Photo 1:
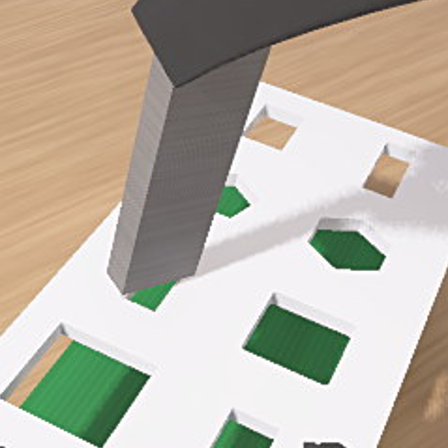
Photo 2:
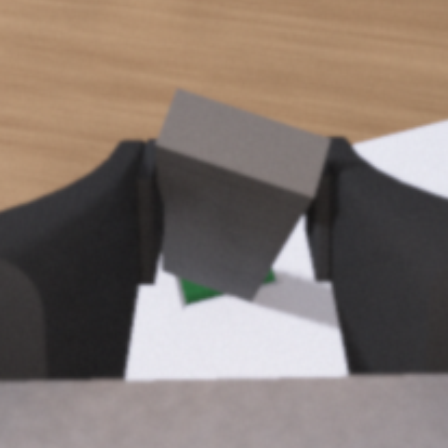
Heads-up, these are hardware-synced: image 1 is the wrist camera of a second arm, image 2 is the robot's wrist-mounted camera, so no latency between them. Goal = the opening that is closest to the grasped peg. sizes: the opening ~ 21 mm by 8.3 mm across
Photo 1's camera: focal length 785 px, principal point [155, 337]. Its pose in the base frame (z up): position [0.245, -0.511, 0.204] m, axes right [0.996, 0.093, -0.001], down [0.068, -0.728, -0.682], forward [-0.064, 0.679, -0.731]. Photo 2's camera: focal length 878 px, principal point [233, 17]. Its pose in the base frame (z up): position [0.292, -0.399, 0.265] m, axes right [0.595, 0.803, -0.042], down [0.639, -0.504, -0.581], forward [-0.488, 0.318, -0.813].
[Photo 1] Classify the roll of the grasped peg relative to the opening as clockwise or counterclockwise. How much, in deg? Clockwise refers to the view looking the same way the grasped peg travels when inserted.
33 degrees clockwise
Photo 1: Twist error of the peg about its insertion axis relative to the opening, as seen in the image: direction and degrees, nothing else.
clockwise 33°
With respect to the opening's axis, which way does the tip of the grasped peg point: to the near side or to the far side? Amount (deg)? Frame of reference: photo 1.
1 degree to the near side
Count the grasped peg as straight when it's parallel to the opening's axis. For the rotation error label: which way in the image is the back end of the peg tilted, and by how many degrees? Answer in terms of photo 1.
Right, 6°
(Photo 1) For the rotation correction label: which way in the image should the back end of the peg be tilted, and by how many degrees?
Left, 6°
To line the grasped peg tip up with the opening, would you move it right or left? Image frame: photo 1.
Right
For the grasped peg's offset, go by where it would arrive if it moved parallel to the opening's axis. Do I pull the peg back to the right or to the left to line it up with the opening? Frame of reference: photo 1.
right
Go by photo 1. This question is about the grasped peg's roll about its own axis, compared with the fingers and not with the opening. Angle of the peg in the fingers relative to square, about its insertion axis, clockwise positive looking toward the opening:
+19°
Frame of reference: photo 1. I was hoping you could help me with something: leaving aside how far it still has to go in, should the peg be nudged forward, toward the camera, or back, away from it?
back
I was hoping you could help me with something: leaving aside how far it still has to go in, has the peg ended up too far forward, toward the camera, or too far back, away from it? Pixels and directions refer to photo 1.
forward
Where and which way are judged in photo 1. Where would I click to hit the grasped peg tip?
[151, 273]
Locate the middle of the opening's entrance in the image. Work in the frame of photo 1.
[159, 276]
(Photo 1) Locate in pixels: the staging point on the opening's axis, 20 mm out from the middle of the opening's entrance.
[168, 215]
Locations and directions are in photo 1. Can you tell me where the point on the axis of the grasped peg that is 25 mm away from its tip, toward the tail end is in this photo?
[173, 194]
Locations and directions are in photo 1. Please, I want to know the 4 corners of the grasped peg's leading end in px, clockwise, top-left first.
[106, 272], [178, 253], [194, 275], [121, 295]
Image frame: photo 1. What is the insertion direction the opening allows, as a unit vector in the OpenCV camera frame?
[-0.09, 0.64, 0.76]
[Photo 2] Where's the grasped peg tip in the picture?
[212, 269]
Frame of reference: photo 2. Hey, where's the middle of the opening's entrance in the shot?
[227, 274]
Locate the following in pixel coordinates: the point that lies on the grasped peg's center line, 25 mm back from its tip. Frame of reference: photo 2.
[217, 247]
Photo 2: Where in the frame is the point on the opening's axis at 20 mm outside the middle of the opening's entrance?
[224, 250]
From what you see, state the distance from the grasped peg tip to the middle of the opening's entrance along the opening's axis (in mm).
3
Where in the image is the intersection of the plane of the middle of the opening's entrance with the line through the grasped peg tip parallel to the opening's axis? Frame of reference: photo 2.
[212, 272]
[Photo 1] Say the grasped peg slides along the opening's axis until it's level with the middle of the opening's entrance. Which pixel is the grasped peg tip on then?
[150, 281]
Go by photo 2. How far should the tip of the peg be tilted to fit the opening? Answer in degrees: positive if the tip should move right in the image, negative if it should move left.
+5°
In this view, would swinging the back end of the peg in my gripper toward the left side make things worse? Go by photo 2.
No
